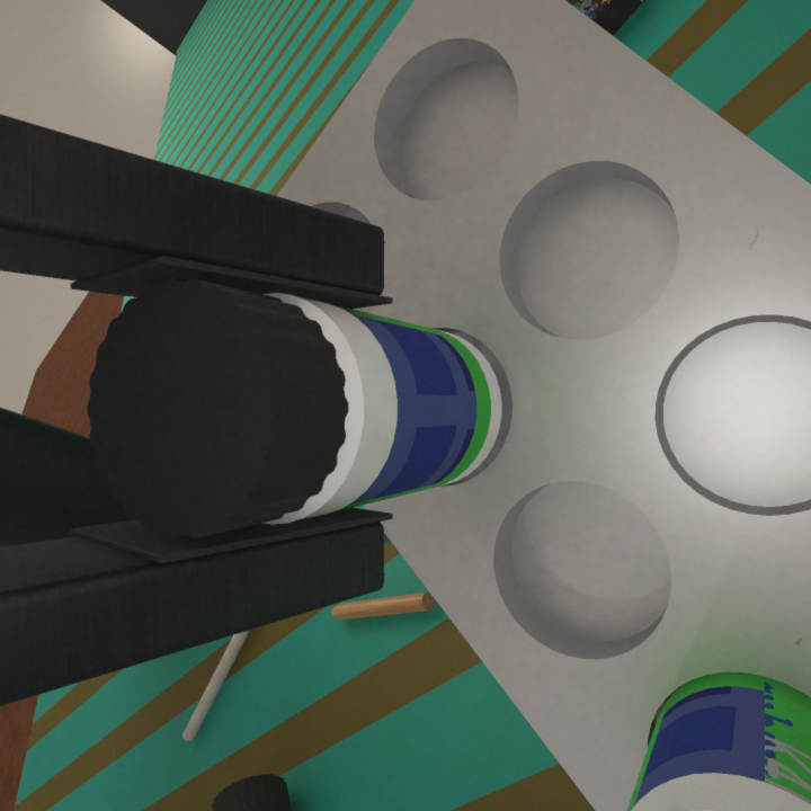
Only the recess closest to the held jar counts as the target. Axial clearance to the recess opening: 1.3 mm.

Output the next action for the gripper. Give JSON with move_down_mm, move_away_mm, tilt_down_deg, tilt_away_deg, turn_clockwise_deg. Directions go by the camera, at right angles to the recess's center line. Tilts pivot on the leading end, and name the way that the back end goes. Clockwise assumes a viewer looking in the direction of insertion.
{"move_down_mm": -0.2, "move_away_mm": 0.0, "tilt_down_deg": 0, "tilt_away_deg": 0, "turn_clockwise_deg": 0}
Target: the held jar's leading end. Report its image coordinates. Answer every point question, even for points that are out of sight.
[433, 408]
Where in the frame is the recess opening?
[436, 407]
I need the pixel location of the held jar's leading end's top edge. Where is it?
[432, 343]
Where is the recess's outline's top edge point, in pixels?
[436, 327]
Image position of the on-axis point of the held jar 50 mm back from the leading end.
[234, 408]
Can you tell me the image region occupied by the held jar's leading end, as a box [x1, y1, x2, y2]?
[377, 343, 494, 473]
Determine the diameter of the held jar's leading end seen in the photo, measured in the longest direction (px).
130 px
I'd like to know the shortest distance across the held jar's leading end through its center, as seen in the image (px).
116 px
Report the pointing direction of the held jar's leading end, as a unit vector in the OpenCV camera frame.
[0.48, 0.00, 0.88]
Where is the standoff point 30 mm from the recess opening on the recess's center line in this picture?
[342, 407]
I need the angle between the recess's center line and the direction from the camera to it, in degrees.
26 deg
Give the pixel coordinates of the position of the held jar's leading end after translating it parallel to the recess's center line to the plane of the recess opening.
[436, 408]
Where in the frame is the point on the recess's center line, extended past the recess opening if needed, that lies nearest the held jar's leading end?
[433, 407]
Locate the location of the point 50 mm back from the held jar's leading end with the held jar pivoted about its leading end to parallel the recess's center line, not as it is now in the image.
[233, 409]
